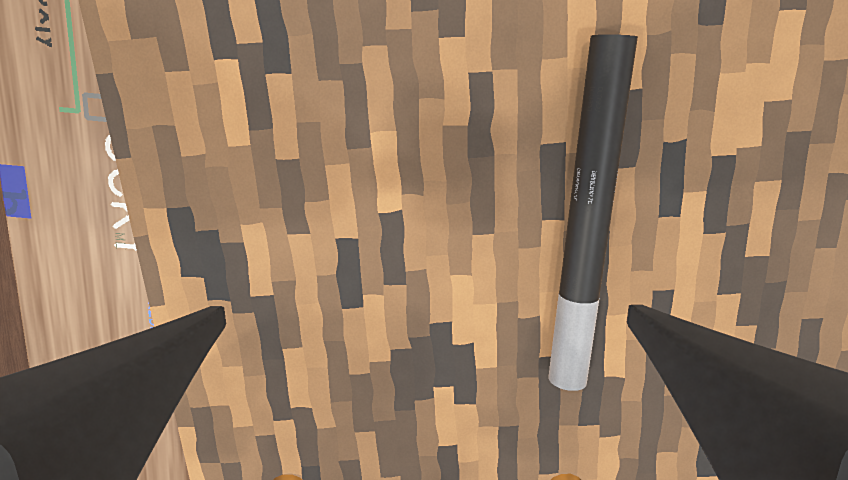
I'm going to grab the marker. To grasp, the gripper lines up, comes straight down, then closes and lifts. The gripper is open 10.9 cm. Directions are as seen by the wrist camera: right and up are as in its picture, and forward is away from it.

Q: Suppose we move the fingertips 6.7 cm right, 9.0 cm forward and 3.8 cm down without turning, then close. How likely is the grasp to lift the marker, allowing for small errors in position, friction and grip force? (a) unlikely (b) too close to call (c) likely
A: c

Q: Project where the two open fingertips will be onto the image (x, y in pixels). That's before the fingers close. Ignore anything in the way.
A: (453, 373) and (701, 372)

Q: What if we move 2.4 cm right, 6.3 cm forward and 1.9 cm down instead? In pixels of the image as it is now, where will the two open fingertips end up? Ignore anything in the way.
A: (347, 342) and (627, 341)

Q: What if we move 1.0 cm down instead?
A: (225, 352) and (627, 351)
